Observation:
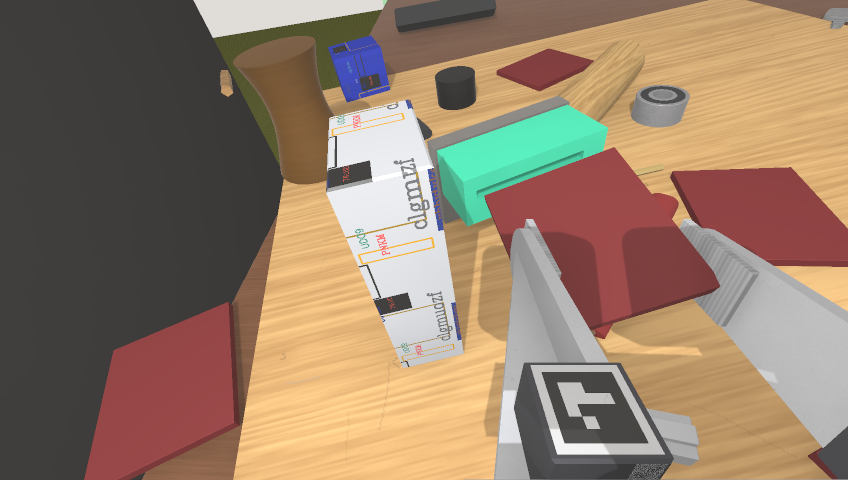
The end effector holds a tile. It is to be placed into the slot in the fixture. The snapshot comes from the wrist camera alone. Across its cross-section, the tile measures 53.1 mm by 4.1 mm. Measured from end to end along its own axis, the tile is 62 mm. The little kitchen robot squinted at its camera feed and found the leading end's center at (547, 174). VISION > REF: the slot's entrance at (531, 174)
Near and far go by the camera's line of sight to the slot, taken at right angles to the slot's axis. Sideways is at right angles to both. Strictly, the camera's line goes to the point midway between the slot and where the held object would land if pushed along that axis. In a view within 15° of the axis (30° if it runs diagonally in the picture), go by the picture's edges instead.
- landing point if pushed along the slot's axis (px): (531, 161)
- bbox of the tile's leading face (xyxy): [483, 146, 614, 201]
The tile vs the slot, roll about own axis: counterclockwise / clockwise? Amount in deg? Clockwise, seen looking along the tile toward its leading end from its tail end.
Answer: counterclockwise, 12 degrees
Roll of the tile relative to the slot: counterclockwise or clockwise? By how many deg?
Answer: counterclockwise, 12 degrees
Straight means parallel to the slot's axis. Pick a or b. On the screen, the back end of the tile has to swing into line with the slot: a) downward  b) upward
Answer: b
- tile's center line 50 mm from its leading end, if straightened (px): (645, 256)
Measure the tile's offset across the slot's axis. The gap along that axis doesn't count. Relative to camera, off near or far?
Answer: Near
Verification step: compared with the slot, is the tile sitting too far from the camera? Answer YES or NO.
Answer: NO
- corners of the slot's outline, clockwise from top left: (476, 190), (584, 150), (582, 158), (477, 199)
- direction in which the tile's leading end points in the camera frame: [-0.21, -0.79, 0.58]
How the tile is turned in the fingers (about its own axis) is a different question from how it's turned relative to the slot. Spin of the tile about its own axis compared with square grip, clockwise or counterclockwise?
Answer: counterclockwise
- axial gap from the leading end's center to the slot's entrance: 11.2 mm
